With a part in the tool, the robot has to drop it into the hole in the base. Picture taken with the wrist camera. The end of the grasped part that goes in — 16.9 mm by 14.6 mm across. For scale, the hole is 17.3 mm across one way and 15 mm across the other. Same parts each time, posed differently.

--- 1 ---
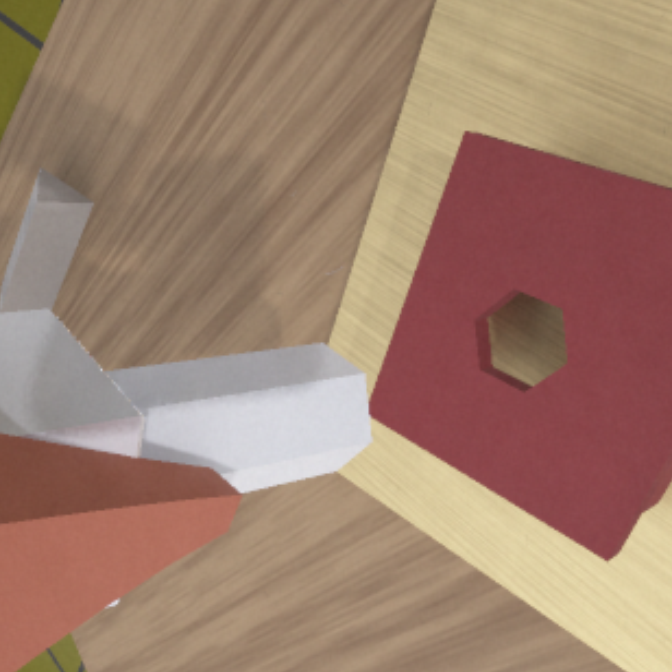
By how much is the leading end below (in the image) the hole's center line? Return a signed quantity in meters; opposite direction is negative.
0.003

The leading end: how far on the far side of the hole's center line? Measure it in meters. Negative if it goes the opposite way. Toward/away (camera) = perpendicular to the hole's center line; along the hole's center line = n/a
0.003

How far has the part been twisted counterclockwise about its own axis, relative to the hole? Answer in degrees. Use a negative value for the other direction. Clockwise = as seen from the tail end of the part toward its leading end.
0

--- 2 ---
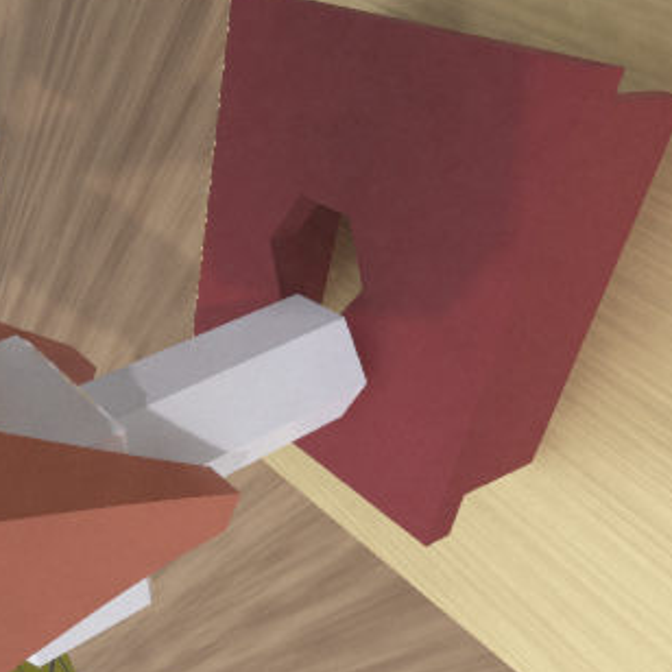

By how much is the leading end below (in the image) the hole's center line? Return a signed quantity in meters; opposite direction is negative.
0.012

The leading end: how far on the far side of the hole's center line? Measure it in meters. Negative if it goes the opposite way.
0.001

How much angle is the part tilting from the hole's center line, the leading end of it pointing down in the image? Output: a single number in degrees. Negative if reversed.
-8

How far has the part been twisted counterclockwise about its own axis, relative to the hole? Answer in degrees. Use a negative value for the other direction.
4

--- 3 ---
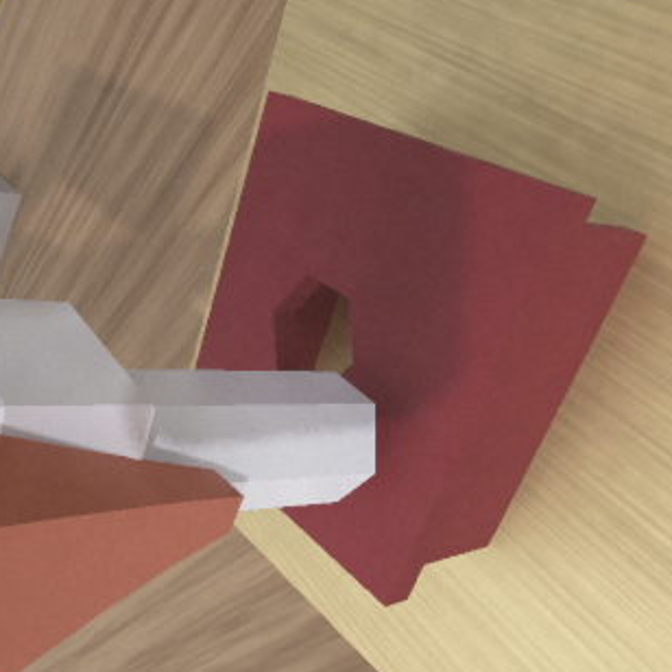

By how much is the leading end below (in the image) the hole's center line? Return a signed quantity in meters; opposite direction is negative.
0.014

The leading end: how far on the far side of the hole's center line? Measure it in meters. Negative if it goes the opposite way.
-0.008

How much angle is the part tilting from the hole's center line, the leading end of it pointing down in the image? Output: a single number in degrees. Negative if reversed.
3

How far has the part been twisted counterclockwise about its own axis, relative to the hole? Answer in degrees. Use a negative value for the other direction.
0

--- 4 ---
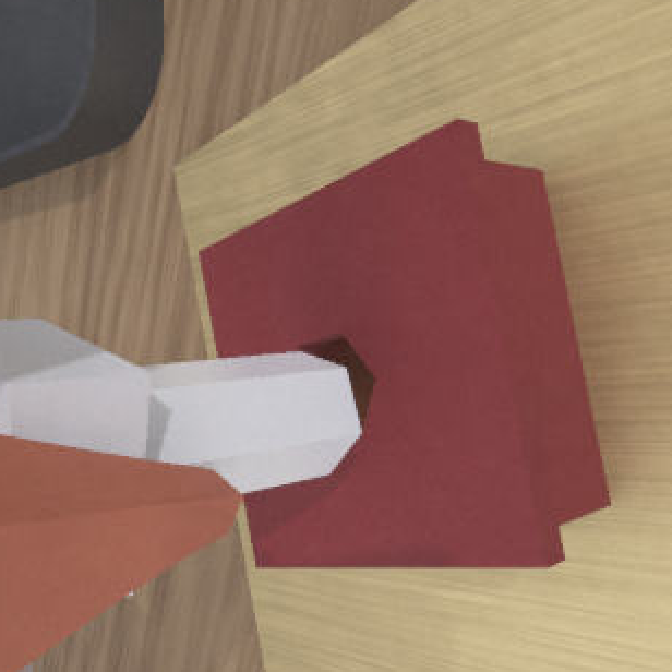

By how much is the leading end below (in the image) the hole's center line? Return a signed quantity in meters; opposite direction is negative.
0.003

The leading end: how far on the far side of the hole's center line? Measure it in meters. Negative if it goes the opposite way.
-0.005

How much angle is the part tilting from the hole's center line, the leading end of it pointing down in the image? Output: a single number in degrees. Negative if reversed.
0

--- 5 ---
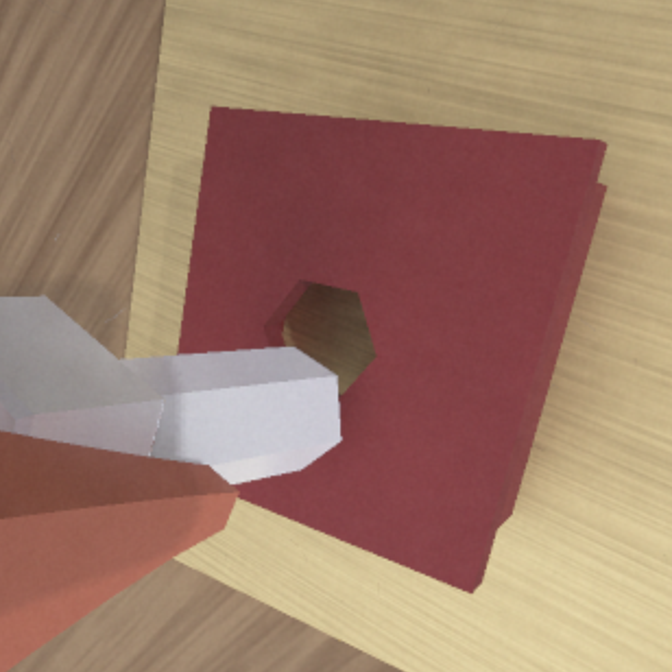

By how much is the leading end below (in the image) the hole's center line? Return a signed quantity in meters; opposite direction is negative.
0.008

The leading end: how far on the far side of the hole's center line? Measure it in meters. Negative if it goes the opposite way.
0.004

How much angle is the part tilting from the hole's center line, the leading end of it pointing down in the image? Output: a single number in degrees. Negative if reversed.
6

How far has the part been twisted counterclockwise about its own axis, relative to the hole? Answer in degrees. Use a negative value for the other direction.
-12

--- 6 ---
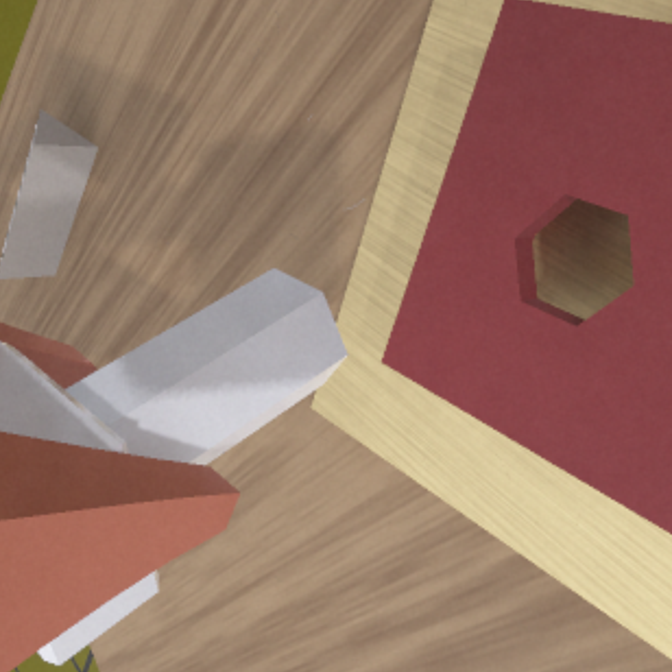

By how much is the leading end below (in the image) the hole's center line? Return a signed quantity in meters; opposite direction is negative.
0.004

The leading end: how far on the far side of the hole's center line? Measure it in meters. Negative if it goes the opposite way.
0.020

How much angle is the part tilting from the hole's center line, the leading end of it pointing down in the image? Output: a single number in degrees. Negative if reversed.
-21

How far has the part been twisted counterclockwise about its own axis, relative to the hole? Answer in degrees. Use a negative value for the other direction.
0
